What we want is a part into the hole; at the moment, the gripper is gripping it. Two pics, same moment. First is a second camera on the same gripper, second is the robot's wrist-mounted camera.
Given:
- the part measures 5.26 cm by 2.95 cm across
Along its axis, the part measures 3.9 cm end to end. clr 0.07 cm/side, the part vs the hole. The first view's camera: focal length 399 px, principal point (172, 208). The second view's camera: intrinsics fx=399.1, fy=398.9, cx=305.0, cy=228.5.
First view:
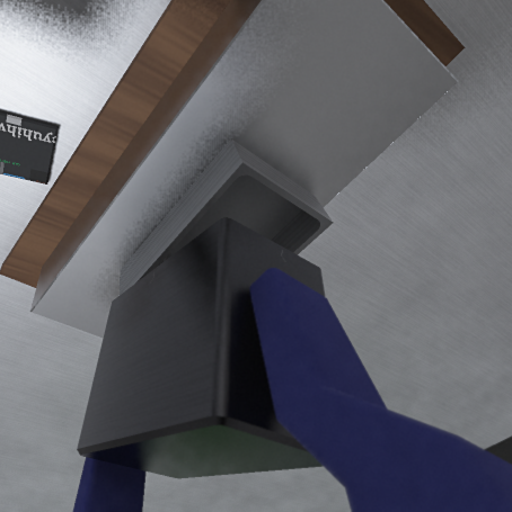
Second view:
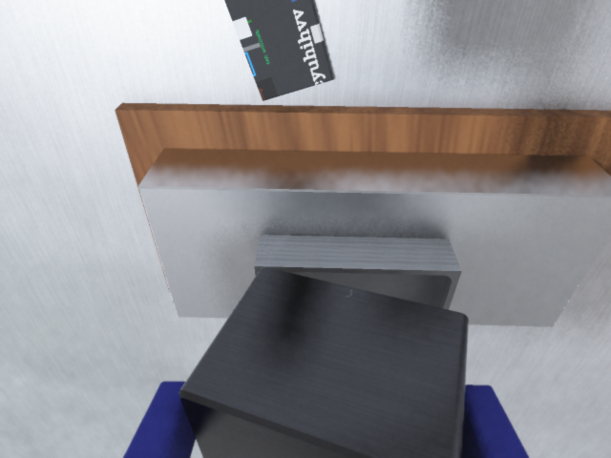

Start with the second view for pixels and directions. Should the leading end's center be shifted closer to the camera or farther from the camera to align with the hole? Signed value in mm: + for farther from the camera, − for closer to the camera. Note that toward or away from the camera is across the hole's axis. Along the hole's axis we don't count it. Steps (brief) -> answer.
The second view: leading end at (354, 325), hole at (352, 309)
The first view: leading end at (204, 285), hole at (221, 264)
Let g be the gap along the axis, d the offset away from the second view's camera, and s the offset to the right in the second view
s ≈ 0.2 mm
In the second view it looks 4.1 mm out along the axis: 0.76 g + 0.65 d = 4.1
In the first view it looks -5.7 mm across the axis (right is positive): 0.72 d + 0.69 s = -5.7
Solving: g = 12.3 mm, d = -8.1 mm
So: 8.1

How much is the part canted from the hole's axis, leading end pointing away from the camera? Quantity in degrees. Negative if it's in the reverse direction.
3

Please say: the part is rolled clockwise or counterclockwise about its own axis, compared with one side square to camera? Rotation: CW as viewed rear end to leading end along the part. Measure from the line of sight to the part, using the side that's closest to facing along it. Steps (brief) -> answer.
Across its leading end, its midline runs from (268, 302) to (453, 350)
Square to the camera, that would run from (268, 292) to (449, 360)
So it's rolled about 9° counterclockwise
So: Counterclockwise

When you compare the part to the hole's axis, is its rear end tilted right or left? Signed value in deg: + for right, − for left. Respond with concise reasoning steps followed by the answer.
Leading end at (354, 325)
30 mm back along its center line: (319, 430)
If it were straight, that would be at (364, 440)
The difference has a component of 44.1 px left
At about 4.76 px/mm, that's 44.1 / 4.76 = 9.3 mm
Its rear end leans asin(9.3 / 30) = 18° that way, so its leading end points right
So: -18

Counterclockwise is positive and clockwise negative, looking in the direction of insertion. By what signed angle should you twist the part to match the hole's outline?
-2°

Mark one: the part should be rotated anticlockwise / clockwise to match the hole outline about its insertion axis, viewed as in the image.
clockwise
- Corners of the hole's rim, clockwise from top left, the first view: (243, 171), (324, 224), (205, 332), (127, 300)
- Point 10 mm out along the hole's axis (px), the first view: (228, 288)
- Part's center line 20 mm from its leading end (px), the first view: (199, 362)
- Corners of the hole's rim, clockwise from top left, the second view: (261, 270), (453, 275), (431, 343), (267, 338)
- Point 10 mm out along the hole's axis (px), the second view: (354, 336)
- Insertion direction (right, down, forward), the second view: [0.03, -0.62, 0.79]
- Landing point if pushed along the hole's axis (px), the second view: (351, 291)
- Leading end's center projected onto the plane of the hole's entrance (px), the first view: (198, 254)
